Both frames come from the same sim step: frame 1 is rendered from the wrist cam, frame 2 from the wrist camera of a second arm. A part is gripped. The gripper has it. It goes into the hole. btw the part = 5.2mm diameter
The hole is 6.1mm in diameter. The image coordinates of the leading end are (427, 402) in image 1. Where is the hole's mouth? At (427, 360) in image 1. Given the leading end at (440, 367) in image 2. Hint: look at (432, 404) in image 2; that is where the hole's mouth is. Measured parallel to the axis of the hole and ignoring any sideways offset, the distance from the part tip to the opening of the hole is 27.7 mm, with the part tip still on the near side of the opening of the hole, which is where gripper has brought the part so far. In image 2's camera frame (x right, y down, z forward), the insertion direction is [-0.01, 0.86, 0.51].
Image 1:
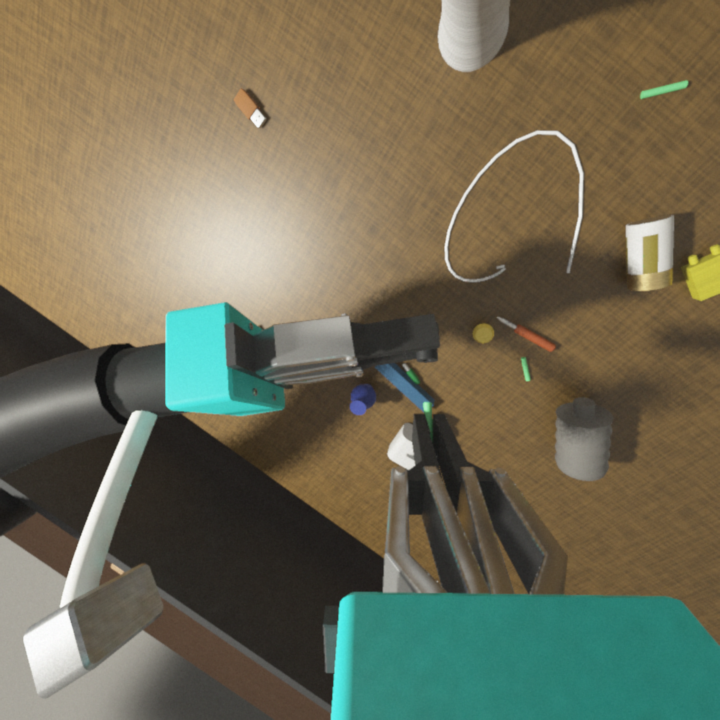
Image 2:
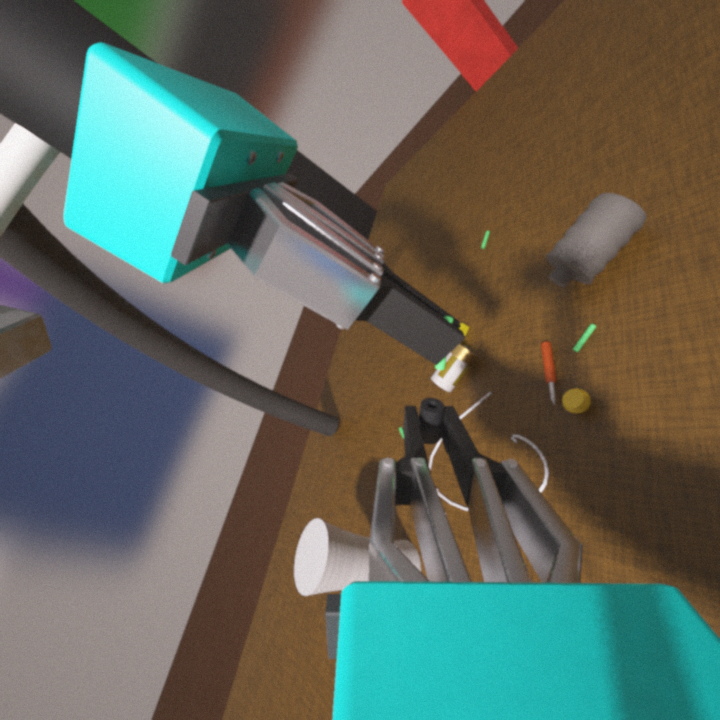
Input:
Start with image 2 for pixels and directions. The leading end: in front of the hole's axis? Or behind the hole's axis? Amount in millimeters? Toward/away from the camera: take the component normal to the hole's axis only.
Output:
In front, 0.3 mm
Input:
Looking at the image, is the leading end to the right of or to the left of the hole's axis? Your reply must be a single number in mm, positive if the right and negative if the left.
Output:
+1.3
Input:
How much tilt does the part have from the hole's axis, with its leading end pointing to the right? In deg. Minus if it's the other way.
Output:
0
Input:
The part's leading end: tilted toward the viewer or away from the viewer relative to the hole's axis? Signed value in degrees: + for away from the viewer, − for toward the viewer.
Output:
+1
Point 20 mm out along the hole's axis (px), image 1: (428, 390)
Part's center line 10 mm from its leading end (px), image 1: (428, 418)
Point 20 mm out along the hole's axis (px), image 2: (436, 377)
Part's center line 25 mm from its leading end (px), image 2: (446, 327)
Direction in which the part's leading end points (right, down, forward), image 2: [-0.01, 0.85, 0.52]
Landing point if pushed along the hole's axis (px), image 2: (434, 405)
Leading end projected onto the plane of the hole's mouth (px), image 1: (426, 361)
